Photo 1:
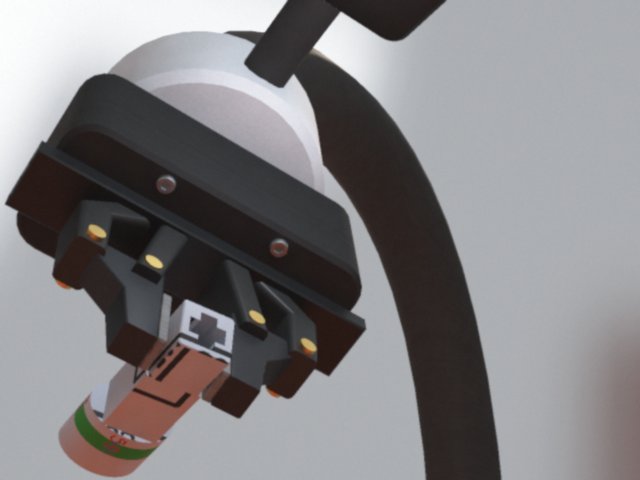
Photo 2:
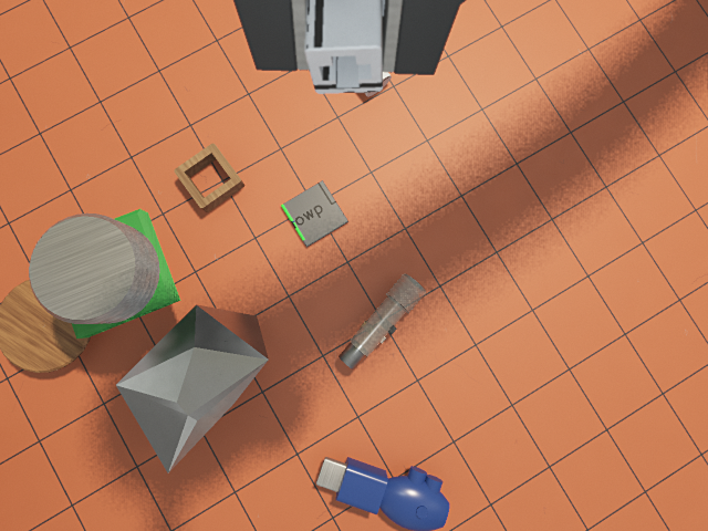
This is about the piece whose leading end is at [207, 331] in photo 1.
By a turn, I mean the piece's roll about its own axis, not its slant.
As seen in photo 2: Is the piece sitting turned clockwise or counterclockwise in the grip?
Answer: Counterclockwise
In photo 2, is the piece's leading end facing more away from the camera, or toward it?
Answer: Toward
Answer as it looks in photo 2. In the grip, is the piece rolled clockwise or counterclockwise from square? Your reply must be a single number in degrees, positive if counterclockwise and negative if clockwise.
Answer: 6
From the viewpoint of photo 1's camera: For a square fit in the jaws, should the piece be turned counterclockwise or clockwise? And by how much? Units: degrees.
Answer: 6° clockwise
